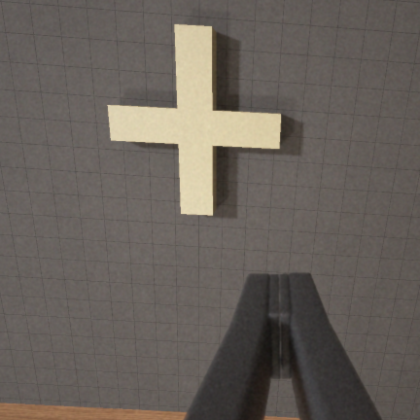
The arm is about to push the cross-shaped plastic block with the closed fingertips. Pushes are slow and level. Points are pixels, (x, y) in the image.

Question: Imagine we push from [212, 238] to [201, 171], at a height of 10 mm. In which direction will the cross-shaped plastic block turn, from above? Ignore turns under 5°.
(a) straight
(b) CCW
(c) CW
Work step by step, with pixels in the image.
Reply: In the image, it goes mostly up.
The center of mass is at [197, 126].
The push's line passes through the center of mass.
Pushing up, through the center of mass, slides it with almost no turn.
Answer: a
